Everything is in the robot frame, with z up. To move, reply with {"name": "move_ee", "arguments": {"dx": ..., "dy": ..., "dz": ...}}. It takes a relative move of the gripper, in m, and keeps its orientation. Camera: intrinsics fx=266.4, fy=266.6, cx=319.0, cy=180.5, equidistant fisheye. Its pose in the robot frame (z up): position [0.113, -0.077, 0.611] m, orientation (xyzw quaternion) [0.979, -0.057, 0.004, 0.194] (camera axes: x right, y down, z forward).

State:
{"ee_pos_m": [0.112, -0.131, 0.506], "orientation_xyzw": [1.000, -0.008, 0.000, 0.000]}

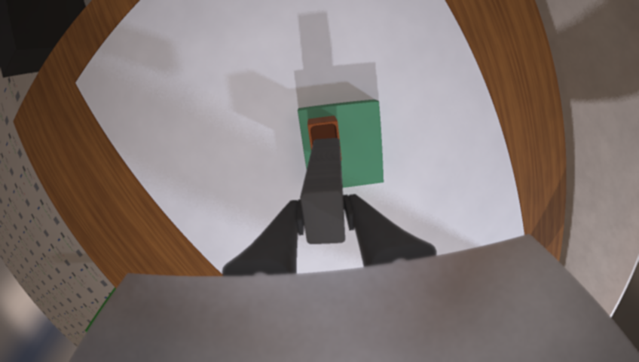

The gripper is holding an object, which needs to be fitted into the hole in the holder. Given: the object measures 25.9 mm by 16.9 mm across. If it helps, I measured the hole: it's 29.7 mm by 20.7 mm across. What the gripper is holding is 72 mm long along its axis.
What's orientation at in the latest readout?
[1.000, -0.008, 0.000, 0.000]

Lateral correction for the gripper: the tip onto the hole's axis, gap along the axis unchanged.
{"name": "move_ee", "arguments": {"dx": 0.000, "dy": 0.000, "dz": 0.000}}

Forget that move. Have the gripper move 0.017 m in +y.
{"name": "move_ee", "arguments": {"dx": 0.000, "dy": 0.017, "dz": 0.000}}
